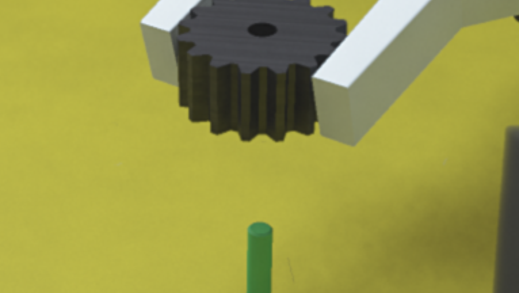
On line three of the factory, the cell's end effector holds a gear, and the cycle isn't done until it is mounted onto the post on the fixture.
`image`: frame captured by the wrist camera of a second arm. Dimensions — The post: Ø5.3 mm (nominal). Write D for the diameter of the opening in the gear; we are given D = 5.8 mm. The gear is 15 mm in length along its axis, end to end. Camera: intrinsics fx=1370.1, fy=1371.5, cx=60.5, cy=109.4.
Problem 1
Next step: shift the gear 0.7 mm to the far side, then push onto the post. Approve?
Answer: Not yet. Tilt the gear's back end 3° to the far side, pivoting on its leading end. Then make that move, and slide it straight on.
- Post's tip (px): [260, 227]
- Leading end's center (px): [261, 96]
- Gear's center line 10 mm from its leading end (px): [261, 52]
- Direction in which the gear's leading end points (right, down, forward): [0.06, 0.84, 0.53]
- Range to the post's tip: 28.8 cm
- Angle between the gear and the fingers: 77°
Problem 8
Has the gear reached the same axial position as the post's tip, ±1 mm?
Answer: No
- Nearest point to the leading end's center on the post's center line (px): [263, 94]
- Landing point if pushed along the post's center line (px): [258, 229]
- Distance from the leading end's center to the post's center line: 0.8 mm
